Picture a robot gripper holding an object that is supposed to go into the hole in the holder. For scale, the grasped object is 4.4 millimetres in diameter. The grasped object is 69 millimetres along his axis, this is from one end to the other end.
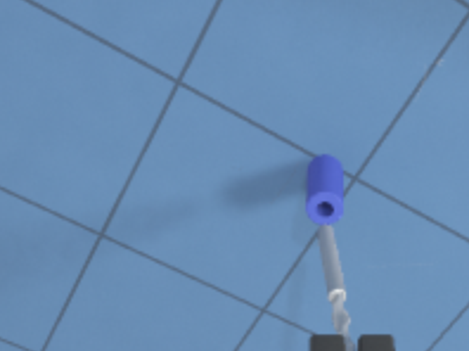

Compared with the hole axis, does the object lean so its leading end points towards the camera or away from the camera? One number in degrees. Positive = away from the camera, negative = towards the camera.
1.4
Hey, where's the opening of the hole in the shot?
(324, 209)
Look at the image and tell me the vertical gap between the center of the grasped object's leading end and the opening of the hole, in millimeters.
11.1 mm
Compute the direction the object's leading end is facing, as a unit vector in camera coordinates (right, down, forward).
[-0.10, -0.63, 0.77]
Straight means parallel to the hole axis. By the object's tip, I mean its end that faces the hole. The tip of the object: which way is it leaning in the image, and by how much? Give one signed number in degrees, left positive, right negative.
5.8°
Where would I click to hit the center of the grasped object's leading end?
(324, 230)
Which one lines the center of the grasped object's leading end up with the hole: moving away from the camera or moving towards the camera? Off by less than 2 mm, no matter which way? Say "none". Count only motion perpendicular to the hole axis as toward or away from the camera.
none
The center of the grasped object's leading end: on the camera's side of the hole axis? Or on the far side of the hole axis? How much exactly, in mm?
camera's side, 0.1 mm
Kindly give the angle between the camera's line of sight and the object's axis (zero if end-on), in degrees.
31.3°
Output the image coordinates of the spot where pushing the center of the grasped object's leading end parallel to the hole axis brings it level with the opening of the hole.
(324, 209)
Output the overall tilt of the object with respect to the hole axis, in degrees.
5.9°
